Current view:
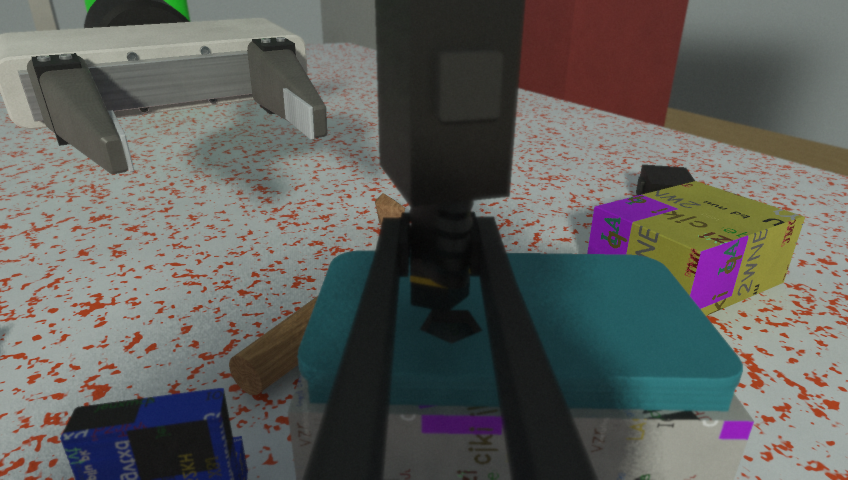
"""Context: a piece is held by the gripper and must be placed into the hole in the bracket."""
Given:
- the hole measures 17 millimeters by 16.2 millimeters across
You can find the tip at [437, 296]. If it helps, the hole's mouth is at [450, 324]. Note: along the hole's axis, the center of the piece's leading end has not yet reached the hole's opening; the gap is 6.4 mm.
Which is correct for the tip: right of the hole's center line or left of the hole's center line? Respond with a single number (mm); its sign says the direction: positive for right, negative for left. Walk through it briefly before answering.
Tip at [437, 296], hole at [450, 324]
Gap along the axis ≈ 6.4 mm
Pushed straight in, it lands at [436, 316]
Its miss has a component of 14.3 px left
Scale that way ≈ 3.61 px/mm
Offset = 14.3 / 3.61 = 4.0 mm
=> -4.0
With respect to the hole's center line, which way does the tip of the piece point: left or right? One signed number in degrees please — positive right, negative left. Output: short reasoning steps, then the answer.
Tip at [437, 296]
50 mm back along its center line: [441, 114]
If it were straight, that would be at [441, 114]
The difference has a component of 0.0 px left
At about 4.23 px/mm, that's 0.0 / 4.23 = 0.0 mm
Its back end leans asin(0.0 / 50) = 0° that way
=> 0
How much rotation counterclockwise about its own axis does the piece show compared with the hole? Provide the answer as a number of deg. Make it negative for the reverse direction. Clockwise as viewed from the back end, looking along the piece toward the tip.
18
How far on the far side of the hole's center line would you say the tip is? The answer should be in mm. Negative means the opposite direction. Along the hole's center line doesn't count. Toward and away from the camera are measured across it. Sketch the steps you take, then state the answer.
Tip at [437, 296], hole at [450, 324]
Gap along the axis ≈ 6.4 mm
Pushed straight in, it lands at [436, 316]
Its miss has a component of 7.8 px away from the camera
Scale that way ≈ 2.02 px/mm
Offset = 7.8 / 2.02 = 3.9 mm
=> 3.9
